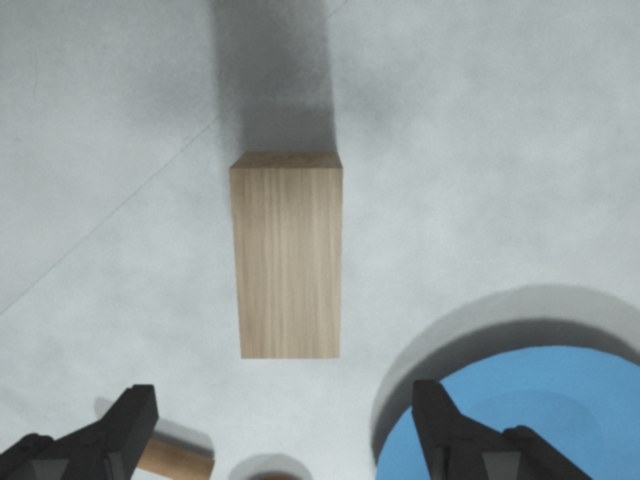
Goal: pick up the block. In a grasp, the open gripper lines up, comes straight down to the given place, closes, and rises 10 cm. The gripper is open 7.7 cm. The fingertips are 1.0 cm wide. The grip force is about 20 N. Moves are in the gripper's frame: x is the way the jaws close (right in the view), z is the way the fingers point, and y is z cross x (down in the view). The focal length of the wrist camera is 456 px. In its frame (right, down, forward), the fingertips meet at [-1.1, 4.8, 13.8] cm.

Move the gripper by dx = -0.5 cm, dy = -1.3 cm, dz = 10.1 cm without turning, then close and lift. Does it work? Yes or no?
No

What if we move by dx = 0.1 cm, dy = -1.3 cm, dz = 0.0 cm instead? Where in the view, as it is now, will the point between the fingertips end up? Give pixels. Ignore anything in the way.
[288, 362]

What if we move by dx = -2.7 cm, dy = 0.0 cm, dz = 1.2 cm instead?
[205, 375]

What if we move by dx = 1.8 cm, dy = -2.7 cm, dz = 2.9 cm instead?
[340, 277]

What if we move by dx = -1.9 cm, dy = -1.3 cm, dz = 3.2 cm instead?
[236, 309]

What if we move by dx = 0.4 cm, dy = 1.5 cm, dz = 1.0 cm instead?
[301, 415]

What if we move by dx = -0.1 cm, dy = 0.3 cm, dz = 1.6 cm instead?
[285, 374]
